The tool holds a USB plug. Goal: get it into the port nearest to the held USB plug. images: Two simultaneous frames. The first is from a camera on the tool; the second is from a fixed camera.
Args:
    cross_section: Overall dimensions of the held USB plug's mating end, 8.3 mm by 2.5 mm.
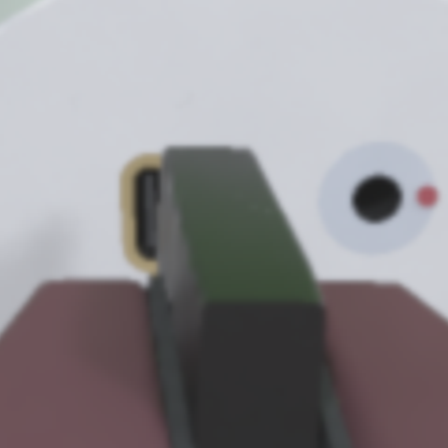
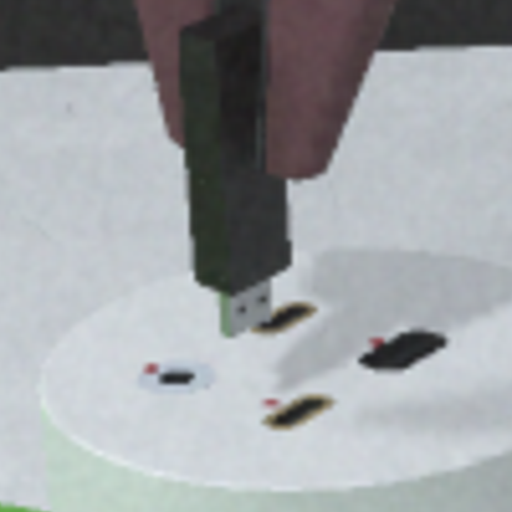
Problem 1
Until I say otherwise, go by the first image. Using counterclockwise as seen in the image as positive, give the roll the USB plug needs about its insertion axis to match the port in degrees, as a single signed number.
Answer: 5
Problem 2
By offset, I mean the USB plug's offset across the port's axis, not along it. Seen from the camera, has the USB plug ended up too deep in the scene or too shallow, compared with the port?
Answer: Too shallow
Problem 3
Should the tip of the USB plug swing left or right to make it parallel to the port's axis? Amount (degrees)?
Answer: Left, 1°
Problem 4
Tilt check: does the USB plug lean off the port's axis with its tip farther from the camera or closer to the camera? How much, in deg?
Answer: Farther, 2°
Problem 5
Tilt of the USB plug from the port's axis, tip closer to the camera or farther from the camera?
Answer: Farther
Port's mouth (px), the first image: (151, 213)
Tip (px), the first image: (197, 195)
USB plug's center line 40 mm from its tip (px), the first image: (256, 389)
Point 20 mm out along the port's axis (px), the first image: (170, 289)
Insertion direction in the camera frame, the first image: [0.00, -0.32, 0.95]
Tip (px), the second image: (246, 326)
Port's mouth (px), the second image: (298, 412)
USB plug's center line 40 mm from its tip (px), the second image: (226, 31)
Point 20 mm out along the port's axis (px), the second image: (288, 267)
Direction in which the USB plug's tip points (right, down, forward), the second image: [0.05, 0.90, 0.43]
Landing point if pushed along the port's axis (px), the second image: (254, 423)
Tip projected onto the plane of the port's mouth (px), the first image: (181, 153)
